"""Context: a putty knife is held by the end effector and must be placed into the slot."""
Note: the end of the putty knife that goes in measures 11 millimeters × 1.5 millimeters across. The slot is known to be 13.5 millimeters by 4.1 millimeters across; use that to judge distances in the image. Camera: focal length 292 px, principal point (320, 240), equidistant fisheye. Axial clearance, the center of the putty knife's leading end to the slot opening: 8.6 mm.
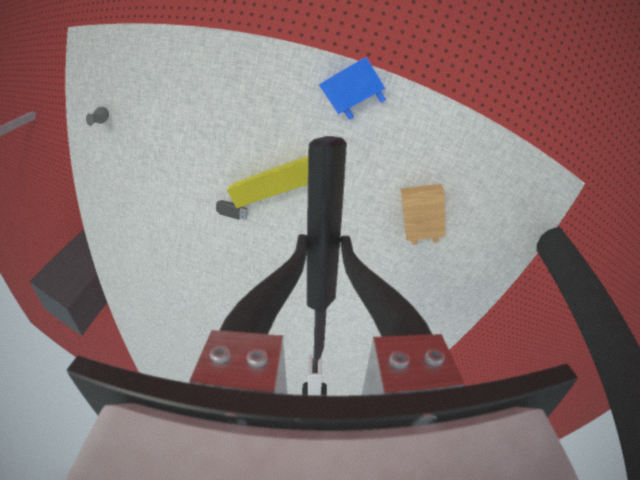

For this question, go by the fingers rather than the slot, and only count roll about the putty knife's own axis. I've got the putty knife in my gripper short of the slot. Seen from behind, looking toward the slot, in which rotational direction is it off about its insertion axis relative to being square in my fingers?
Clockwise
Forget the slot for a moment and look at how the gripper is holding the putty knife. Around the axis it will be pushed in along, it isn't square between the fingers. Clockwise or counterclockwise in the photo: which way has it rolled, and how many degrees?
clockwise, 31 degrees
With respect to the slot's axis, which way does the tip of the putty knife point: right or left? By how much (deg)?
0 deg
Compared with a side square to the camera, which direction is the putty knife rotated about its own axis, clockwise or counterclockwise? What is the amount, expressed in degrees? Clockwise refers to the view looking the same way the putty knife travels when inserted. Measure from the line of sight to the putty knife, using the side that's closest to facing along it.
clockwise, 29 deg
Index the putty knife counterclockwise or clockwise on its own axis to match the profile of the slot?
counterclockwise
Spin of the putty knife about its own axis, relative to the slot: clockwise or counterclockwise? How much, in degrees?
clockwise, 31 deg
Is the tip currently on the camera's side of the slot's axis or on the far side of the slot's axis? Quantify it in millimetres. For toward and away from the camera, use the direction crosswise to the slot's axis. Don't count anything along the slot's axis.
camera's side, 2.1 mm
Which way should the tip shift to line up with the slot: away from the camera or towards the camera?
away
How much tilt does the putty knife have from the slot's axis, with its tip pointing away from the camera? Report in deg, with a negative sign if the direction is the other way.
2
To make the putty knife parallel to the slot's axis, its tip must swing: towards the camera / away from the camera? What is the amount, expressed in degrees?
towards, 2 deg
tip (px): (318, 359)
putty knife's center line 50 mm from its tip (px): (321, 304)
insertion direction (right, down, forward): [-0.03, 0.89, 0.46]
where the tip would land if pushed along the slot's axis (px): (318, 367)
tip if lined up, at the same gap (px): (315, 357)
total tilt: 2 deg
